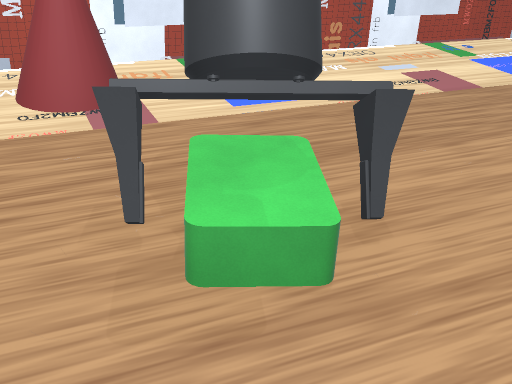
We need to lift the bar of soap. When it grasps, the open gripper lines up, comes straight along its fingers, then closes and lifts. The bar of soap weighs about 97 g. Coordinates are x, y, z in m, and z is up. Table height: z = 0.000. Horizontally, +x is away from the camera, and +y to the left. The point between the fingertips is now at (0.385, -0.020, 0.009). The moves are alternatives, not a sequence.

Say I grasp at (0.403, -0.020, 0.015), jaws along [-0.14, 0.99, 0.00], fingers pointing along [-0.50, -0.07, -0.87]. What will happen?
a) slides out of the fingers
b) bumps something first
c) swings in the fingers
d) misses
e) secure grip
e

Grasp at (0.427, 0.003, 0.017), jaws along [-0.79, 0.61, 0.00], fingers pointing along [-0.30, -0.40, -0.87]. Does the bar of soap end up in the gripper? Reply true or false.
false

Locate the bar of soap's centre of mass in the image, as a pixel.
(254, 200)

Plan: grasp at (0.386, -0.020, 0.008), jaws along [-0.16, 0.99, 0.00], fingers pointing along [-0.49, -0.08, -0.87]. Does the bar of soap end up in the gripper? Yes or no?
Yes

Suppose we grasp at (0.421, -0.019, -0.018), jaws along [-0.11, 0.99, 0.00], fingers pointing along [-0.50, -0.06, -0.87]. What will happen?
A finger hits the table on the way in.

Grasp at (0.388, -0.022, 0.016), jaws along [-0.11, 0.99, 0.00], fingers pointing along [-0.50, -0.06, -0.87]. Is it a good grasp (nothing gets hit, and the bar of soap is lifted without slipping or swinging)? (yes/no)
yes

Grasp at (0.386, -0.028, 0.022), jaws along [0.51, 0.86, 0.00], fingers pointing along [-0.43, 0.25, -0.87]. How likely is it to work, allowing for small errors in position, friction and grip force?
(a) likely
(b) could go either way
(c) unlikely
c

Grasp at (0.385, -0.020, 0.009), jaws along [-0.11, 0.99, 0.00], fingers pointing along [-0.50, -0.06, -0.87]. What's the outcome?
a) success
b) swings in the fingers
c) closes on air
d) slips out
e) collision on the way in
a

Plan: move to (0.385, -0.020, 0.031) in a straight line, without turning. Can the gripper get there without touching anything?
Yes.

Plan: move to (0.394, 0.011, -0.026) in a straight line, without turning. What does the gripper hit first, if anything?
The table

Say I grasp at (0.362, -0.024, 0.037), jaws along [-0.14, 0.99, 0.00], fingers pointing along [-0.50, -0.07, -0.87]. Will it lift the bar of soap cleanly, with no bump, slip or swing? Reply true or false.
false

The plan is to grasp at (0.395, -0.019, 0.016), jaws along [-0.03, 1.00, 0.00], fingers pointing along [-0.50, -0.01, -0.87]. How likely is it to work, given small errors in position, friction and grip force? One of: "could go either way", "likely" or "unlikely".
likely

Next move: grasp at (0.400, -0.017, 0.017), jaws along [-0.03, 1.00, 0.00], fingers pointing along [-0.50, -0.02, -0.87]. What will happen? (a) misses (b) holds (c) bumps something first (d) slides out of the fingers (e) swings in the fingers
b
